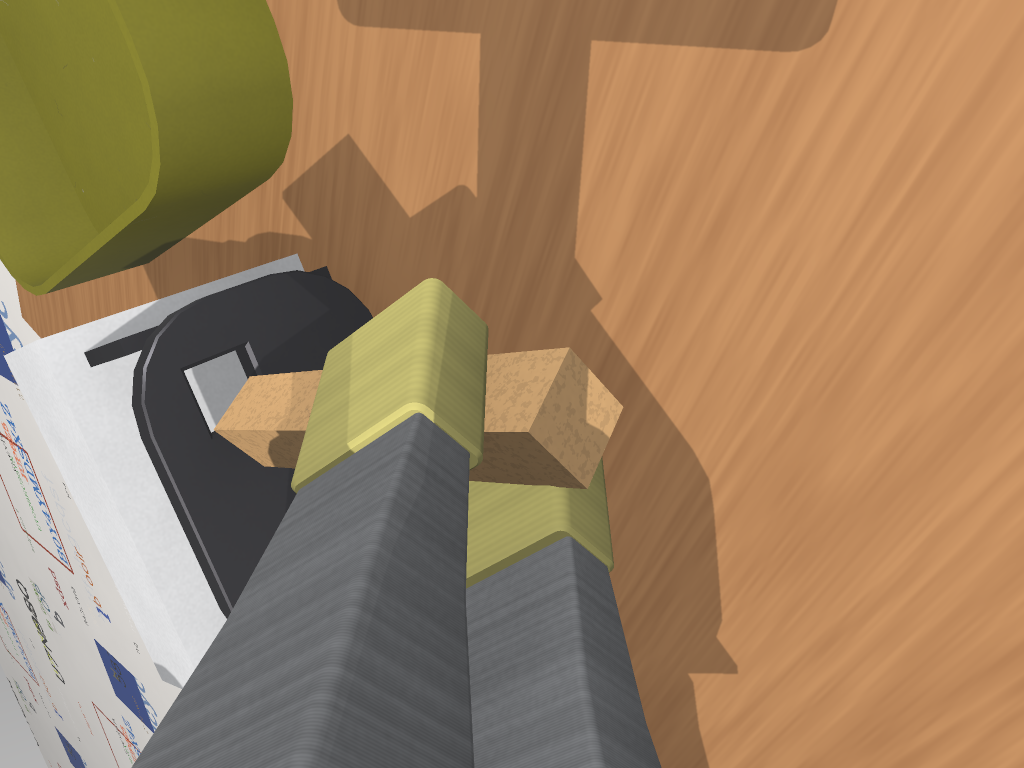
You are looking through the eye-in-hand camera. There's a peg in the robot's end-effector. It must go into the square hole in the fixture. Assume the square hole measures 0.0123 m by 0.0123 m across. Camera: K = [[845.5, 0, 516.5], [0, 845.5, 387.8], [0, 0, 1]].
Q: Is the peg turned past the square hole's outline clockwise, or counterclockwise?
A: counterclockwise
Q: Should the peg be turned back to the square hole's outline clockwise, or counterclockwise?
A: clockwise
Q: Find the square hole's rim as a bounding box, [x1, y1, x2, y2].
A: [185, 346, 272, 435]
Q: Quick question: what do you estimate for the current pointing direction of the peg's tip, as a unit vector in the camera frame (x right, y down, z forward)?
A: [-0.69, 0.03, 0.72]
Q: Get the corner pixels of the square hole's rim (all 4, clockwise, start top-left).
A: (185, 370), (246, 346), (272, 407), (214, 435)
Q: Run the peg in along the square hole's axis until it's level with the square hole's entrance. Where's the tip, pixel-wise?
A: (242, 423)
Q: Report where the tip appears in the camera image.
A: (257, 421)
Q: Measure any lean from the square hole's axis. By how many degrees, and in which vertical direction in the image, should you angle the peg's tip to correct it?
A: 3.1° down
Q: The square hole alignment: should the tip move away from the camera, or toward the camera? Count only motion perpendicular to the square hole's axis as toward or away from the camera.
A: Toward
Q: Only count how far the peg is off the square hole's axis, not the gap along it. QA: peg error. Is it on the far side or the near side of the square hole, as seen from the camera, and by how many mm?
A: Far side, 1 mm
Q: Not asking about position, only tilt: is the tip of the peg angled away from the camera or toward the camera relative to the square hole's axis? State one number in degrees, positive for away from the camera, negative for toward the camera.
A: -0.4
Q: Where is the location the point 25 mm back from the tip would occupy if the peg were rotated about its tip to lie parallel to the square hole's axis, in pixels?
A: (331, 412)
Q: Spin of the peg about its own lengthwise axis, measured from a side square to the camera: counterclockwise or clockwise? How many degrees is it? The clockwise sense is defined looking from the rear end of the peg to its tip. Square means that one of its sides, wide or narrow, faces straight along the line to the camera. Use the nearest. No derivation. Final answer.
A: 35.3 deg clockwise
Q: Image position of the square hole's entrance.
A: (230, 389)
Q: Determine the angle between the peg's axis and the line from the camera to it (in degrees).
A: 26.9
